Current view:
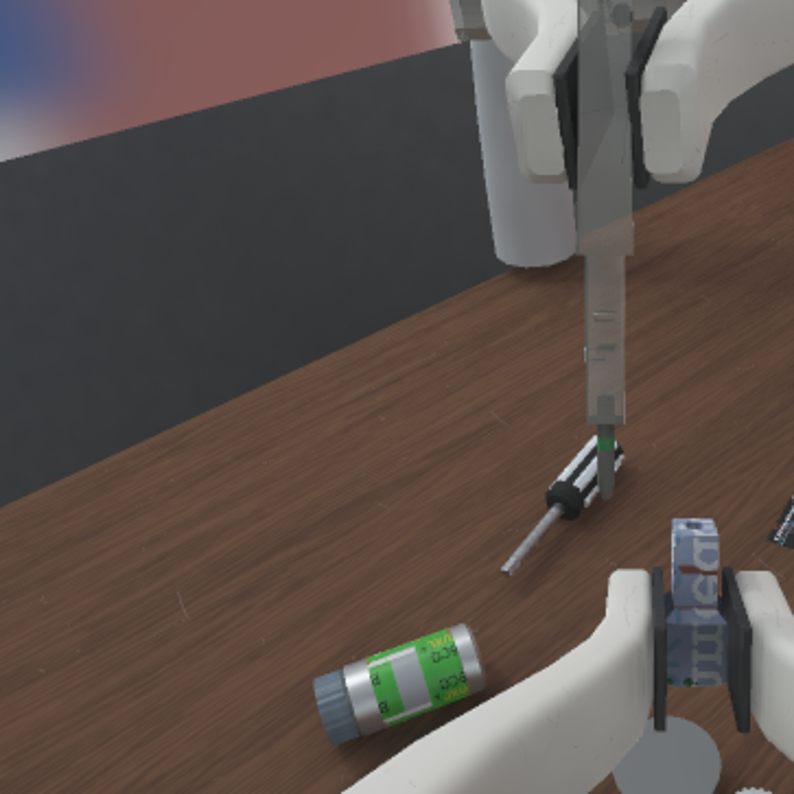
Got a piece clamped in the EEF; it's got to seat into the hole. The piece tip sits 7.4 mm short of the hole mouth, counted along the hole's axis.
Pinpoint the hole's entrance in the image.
(694, 525)

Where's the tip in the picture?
(605, 497)

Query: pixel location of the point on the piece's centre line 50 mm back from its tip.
(605, 106)

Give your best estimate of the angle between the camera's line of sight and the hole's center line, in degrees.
73°

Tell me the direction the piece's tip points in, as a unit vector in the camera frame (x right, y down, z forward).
[0.00, 0.98, 0.19]

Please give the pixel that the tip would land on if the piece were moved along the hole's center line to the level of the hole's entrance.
(606, 550)

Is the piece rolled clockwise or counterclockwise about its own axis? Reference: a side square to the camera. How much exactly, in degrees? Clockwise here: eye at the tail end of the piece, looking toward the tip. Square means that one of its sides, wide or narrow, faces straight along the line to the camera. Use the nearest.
Hard to tell from this view: somewhere between 32° clockwise and 5° counterclockwise. A closer look or another angle would help.

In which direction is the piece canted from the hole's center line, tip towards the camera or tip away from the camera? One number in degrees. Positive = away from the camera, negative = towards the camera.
1

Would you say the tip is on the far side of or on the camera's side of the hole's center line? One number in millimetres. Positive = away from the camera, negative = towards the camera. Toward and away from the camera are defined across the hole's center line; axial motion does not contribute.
-12

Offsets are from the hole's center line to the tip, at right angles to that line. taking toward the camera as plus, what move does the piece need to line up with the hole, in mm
-12 mm

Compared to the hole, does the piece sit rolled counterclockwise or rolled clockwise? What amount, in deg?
Can't tell exactly from this view: somewhere between 13° clockwise and 25° counterclockwise. I'd look again from closer, or from another side.

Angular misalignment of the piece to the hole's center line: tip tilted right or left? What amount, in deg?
0°

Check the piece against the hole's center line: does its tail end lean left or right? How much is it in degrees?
0°

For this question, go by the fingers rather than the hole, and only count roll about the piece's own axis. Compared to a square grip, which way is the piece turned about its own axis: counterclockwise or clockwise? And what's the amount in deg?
Unclear from this view: somewhere between 1° clockwise and 36° counterclockwise. I'd look again from closer, or from another side.
